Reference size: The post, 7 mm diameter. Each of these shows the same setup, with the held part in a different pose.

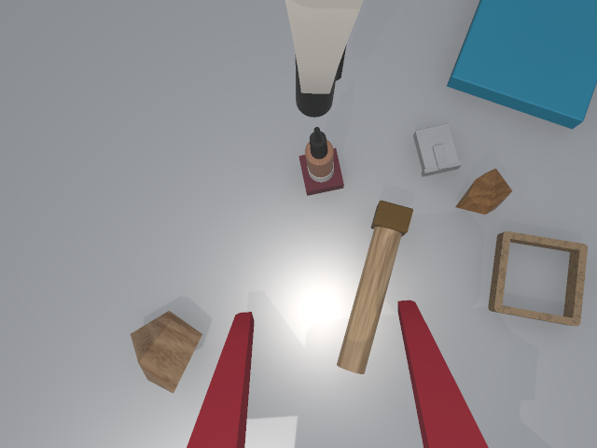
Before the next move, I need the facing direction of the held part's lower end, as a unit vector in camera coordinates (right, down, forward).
[0.00, 0.23, 0.97]

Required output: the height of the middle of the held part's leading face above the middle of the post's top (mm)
18.9

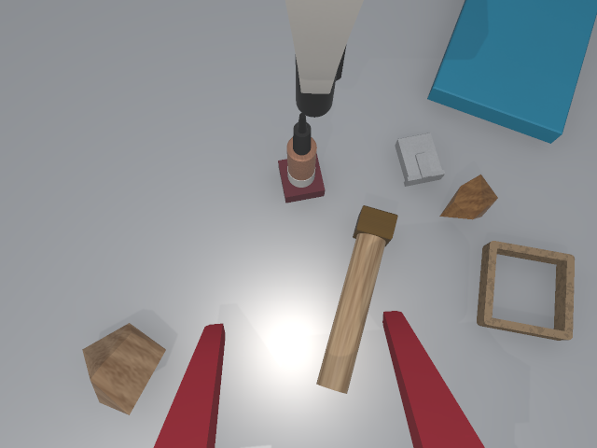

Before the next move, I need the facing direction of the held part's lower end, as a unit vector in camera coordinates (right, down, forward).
[0.00, 0.23, 0.97]

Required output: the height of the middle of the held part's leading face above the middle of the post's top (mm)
9.6

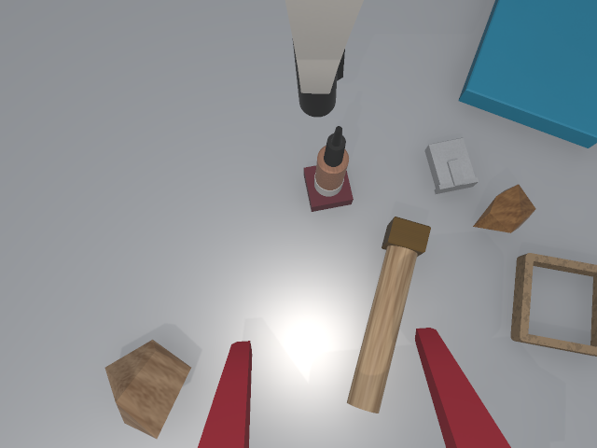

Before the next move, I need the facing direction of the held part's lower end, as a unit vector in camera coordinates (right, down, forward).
[0.05, 0.23, 0.97]

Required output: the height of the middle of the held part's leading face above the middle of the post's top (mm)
1.9

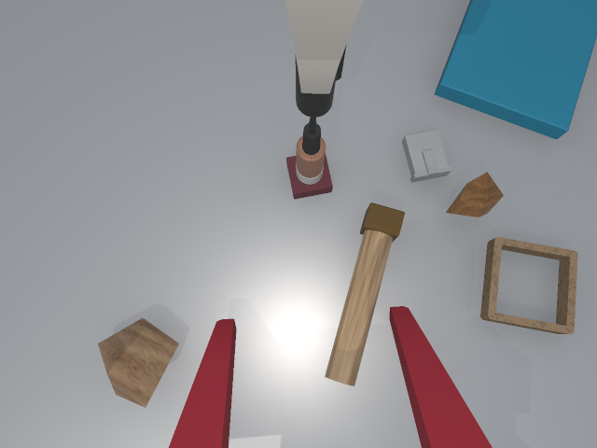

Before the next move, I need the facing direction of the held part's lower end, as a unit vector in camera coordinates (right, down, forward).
[0.00, 0.23, 0.97]

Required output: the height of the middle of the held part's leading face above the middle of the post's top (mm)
11.8

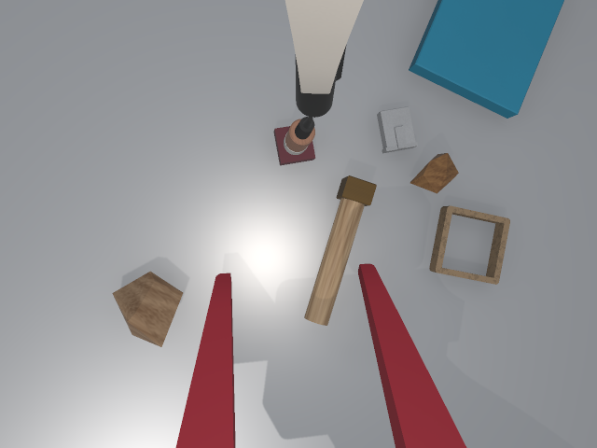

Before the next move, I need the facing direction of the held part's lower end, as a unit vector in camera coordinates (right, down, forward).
[0.00, 0.23, 0.97]

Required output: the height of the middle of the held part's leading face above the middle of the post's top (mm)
34.8

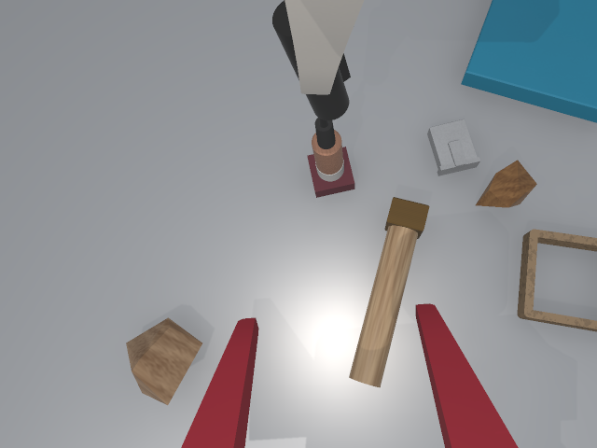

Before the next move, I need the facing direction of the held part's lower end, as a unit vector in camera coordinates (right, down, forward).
[0.27, 0.28, 0.92]

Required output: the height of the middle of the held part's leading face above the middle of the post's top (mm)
9.4

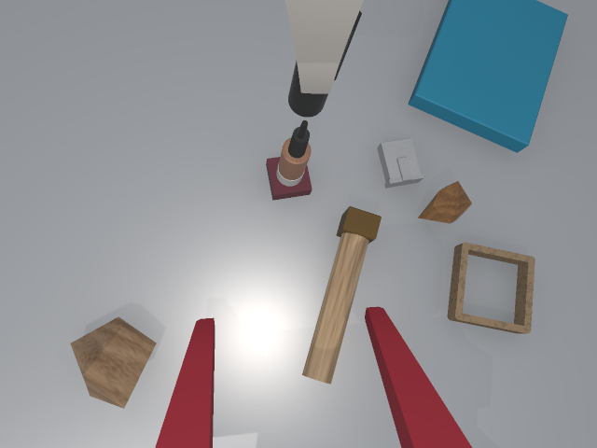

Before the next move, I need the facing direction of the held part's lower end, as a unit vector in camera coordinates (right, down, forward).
[-0.13, 0.23, 0.96]

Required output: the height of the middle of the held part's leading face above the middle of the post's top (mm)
15.8

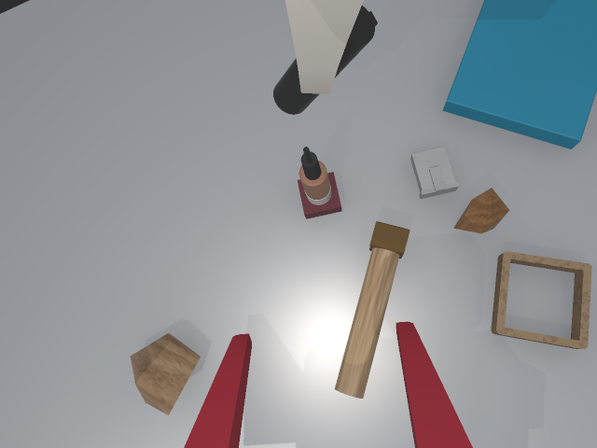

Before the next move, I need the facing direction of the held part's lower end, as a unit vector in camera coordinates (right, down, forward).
[-0.39, 0.20, 0.90]

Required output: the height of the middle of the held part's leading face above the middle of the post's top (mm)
27.1
